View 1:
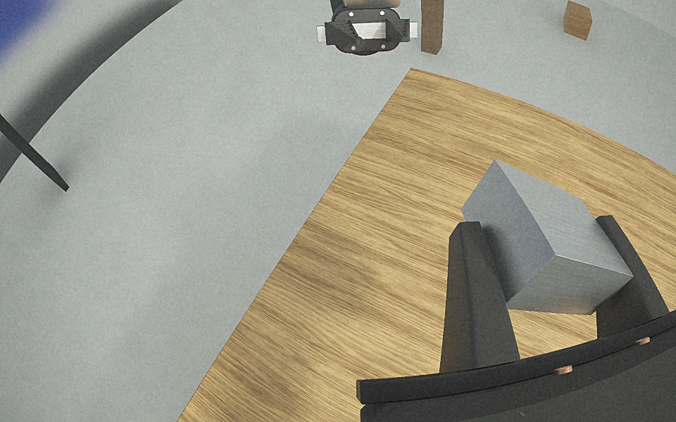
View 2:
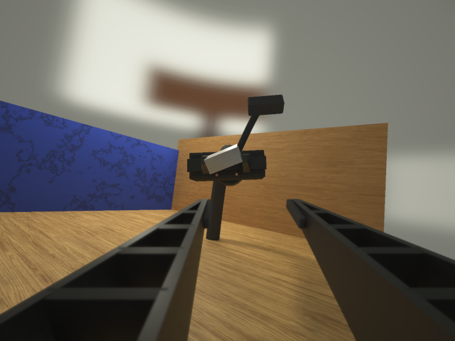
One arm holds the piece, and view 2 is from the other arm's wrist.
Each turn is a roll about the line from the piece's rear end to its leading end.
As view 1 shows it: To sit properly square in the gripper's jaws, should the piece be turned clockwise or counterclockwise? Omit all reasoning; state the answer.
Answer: counterclockwise
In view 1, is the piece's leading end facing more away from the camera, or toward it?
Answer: away
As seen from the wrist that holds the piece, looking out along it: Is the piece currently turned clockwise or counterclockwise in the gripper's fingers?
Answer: clockwise
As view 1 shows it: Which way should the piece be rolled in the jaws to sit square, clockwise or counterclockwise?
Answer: counterclockwise
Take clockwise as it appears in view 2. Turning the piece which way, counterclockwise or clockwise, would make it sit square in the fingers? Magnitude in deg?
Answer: 20 degrees clockwise
